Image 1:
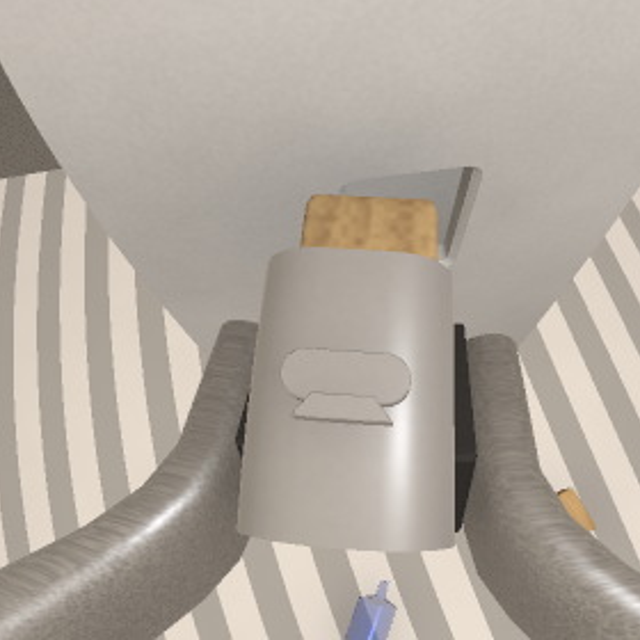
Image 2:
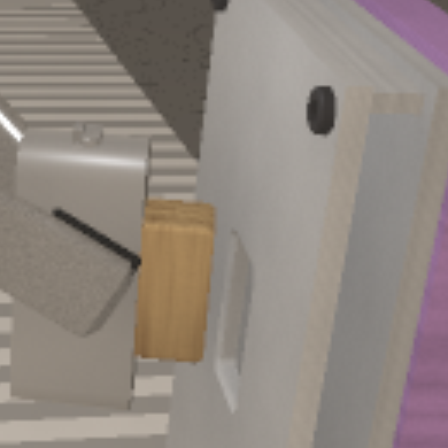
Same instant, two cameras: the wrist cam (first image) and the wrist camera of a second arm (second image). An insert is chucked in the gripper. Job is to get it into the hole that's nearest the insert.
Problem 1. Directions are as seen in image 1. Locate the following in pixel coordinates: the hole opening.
[405, 232]
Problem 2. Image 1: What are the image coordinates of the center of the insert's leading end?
[375, 246]
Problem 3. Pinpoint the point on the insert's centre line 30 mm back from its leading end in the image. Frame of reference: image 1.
[363, 485]
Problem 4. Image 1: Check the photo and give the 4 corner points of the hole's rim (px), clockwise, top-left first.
[346, 185], [477, 169], [448, 265], [350, 280]
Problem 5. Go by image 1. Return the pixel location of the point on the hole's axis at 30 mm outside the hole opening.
[456, 444]
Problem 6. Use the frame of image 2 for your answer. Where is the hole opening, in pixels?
[233, 320]
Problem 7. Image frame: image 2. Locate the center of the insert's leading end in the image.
[209, 283]
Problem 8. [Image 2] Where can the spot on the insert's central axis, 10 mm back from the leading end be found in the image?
[154, 277]
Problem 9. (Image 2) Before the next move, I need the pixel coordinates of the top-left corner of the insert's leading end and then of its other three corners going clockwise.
[215, 205], [214, 233], [203, 361], [204, 328]
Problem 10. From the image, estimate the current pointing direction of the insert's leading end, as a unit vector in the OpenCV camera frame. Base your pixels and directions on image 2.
[0.99, 0.08, -0.13]
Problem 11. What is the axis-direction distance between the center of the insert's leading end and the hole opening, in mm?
3.8 mm
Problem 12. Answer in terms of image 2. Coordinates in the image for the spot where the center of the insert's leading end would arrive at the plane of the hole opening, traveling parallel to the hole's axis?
[230, 283]
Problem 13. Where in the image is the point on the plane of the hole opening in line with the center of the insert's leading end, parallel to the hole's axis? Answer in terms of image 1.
[370, 220]
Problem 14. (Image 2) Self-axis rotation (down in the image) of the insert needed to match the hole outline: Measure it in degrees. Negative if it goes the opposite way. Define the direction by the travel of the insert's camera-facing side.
3
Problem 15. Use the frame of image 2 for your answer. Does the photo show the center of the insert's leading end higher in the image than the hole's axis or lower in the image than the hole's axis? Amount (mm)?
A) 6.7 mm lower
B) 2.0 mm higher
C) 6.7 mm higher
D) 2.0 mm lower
C
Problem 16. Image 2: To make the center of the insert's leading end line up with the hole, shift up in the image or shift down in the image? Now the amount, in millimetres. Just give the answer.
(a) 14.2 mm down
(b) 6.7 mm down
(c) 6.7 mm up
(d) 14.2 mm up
b
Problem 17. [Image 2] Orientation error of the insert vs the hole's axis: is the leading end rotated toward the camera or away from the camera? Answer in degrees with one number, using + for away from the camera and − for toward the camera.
-12
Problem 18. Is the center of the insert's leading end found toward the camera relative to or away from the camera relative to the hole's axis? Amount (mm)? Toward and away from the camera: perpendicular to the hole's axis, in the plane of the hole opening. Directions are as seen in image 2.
Away, 2.1 mm
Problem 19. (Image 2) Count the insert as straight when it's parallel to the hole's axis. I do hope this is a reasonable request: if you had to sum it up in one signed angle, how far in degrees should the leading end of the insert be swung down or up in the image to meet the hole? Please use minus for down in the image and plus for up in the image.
+5°
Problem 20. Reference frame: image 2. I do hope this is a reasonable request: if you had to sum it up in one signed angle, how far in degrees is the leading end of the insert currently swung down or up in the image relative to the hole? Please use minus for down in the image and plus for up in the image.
-5°
